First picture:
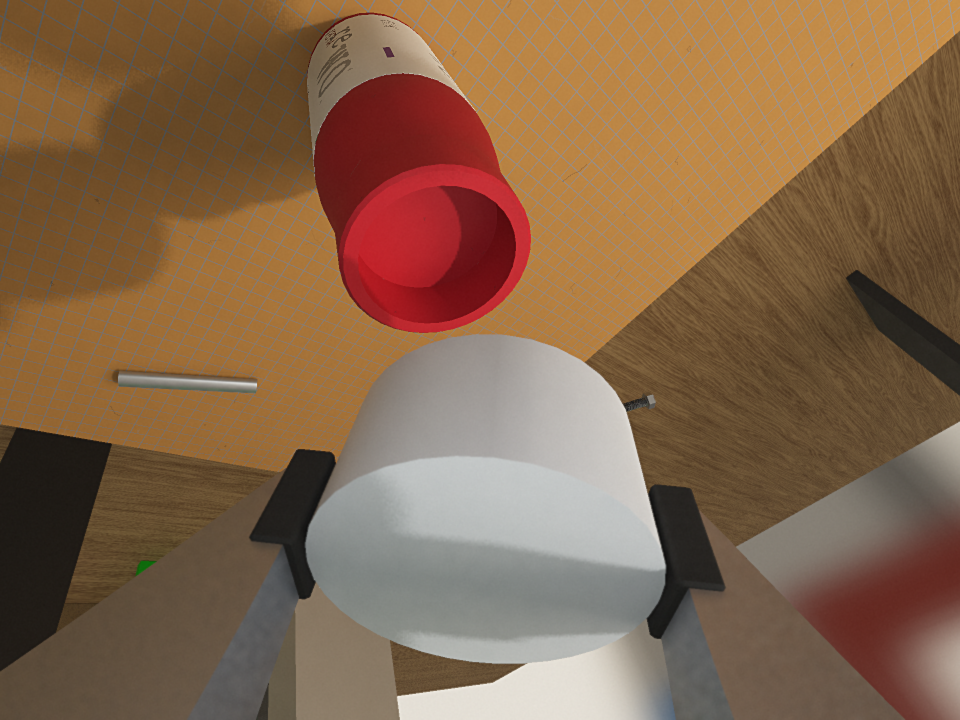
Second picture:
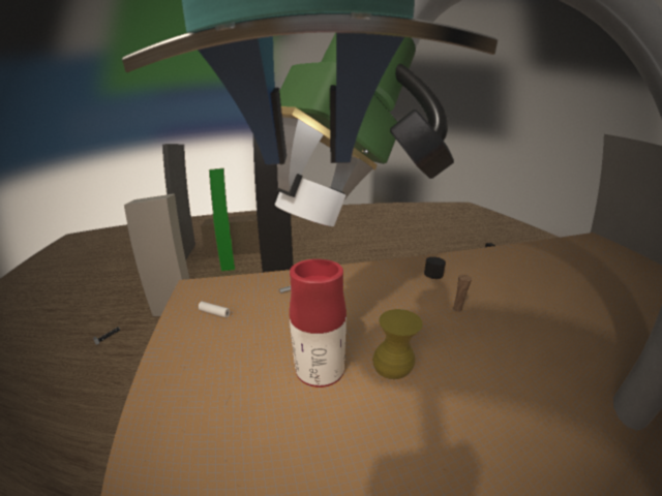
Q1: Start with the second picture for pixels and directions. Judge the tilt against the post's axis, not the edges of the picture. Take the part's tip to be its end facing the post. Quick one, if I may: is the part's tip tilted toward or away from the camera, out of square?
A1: Toward
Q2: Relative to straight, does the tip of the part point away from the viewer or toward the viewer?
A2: toward
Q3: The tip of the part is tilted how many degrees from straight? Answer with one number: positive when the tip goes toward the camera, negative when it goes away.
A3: +9°
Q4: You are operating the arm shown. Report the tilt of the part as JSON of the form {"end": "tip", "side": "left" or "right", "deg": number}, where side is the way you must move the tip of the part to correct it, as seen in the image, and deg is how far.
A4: {"end": "tip", "side": "right", "deg": 21}
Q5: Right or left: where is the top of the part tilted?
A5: right
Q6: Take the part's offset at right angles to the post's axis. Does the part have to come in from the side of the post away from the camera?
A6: Yes
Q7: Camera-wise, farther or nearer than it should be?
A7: Farther
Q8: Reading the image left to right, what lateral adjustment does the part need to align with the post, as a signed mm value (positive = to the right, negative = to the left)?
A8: +9 mm
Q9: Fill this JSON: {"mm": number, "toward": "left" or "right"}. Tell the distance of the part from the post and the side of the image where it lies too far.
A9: {"mm": 9, "toward": "left"}
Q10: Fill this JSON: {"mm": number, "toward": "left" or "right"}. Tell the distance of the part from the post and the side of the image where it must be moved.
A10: {"mm": 9, "toward": "right"}
